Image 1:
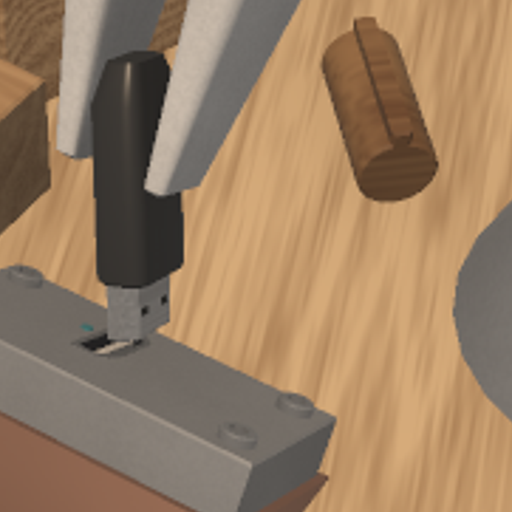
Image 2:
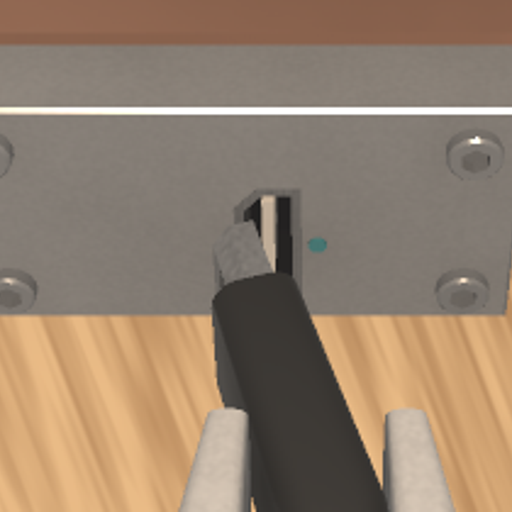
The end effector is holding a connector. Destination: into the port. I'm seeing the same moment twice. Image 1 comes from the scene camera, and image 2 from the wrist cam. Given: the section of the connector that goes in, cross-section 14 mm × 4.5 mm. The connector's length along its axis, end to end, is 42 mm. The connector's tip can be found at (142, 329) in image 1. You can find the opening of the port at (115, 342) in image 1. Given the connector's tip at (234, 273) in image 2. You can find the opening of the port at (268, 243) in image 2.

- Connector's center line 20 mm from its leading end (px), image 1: (139, 204)
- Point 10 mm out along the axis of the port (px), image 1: (133, 284)
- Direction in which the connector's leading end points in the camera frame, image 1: [0.04, 0.93, 0.38]
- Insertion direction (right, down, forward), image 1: [-0.27, 0.87, 0.41]
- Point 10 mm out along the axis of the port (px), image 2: (265, 316)
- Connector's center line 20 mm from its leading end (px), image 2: (284, 413)
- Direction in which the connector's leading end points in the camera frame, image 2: [-0.29, -0.44, 0.85]
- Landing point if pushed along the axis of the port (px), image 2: (236, 248)
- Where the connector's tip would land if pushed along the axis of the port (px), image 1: (136, 350)
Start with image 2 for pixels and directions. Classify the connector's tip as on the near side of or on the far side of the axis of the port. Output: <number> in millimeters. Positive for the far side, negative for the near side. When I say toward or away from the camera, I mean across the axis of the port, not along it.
+1
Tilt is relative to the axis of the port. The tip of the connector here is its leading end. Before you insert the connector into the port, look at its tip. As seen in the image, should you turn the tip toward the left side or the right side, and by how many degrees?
The right side, 16 degrees
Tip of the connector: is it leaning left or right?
Left.
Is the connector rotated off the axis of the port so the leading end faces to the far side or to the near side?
Far side
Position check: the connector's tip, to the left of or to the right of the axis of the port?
Left
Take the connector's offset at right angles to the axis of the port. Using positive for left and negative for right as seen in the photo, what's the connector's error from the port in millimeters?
+3 mm
